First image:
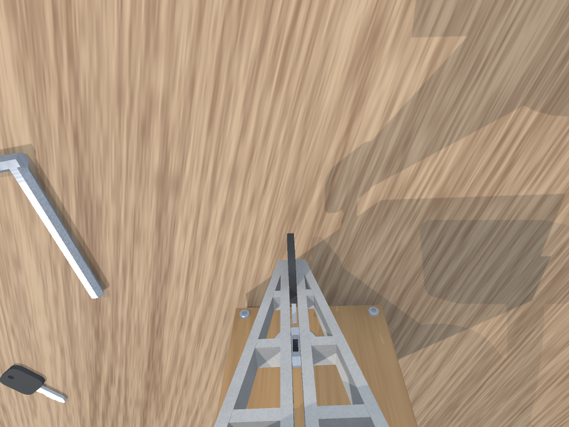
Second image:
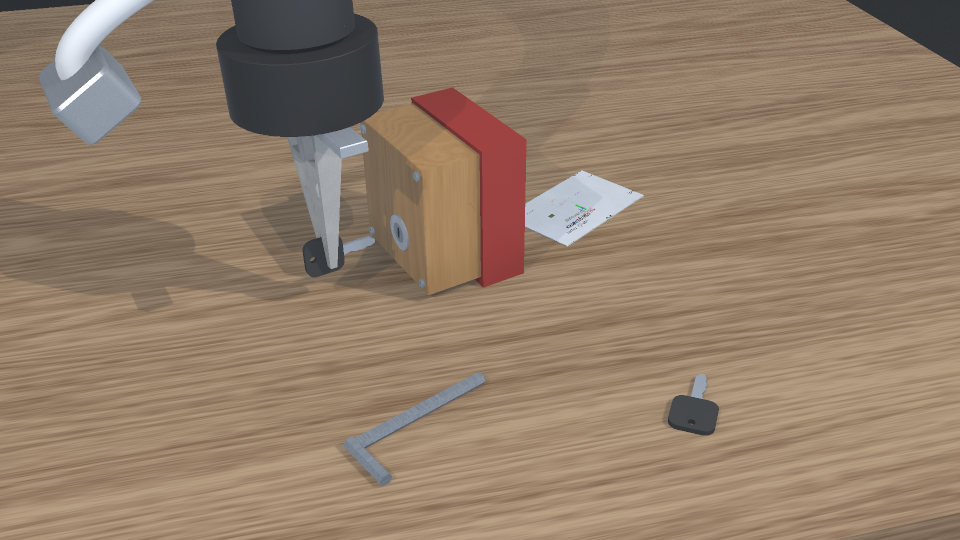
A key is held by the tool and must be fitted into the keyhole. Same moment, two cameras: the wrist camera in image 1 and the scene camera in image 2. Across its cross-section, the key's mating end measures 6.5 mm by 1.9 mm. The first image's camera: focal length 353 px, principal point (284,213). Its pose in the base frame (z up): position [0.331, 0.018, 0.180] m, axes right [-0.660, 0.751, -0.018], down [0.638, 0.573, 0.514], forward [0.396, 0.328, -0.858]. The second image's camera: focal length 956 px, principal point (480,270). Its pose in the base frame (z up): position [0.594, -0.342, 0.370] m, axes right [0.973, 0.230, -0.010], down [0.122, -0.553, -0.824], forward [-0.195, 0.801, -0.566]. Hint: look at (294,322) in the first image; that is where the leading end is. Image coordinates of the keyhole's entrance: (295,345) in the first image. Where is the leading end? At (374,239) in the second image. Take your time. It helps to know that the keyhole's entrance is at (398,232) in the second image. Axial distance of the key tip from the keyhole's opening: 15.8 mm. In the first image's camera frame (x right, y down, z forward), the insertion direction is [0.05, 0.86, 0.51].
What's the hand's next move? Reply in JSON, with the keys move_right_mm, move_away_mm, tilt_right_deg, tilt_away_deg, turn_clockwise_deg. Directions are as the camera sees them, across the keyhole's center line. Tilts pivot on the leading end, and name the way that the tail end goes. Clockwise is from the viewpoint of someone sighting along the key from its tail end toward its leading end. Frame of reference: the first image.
{"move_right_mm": -0.1, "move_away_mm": 0.2, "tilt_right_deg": 0, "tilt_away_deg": 0, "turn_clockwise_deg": 2}

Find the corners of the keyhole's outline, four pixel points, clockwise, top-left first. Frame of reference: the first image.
(292,339), (298,339), (298,351), (292,351)

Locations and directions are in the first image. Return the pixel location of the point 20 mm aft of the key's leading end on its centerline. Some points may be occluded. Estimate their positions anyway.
(293,289)

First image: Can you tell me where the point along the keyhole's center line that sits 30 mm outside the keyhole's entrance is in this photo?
(293,299)

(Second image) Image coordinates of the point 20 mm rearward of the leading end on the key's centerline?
(342,249)

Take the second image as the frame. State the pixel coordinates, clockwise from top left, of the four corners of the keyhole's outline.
(397,226), (399,228), (399,238), (397,236)

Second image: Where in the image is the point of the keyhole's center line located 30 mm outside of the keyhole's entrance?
(352,247)

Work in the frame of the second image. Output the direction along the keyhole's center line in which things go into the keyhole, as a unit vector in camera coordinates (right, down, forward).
[0.86, -0.30, 0.42]

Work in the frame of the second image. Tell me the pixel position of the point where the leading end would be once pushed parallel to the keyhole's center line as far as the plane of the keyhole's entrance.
(398,232)

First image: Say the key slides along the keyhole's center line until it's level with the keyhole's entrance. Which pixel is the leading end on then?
(295,345)
